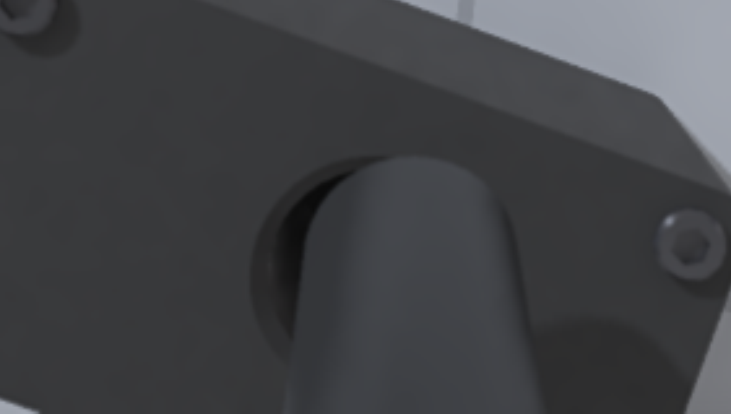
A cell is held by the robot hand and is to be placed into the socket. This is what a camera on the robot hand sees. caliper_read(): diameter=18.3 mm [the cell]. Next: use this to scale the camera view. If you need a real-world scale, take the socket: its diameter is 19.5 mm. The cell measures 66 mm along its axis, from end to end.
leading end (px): (411, 257)
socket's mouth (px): (371, 277)
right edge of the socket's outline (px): (475, 279)
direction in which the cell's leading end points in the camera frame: [-0.05, -0.14, 0.99]
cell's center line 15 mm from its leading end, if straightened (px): (412, 312)
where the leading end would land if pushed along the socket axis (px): (411, 218)
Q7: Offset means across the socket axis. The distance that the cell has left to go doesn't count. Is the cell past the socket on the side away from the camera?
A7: No
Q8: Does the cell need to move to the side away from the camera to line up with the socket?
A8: Yes
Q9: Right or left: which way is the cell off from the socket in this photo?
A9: It's off to the right.
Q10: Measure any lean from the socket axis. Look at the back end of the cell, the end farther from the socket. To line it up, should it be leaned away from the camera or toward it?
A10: Toward it
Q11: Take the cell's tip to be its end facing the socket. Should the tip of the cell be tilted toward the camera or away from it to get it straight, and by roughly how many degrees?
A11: Away from the camera, 7.9°
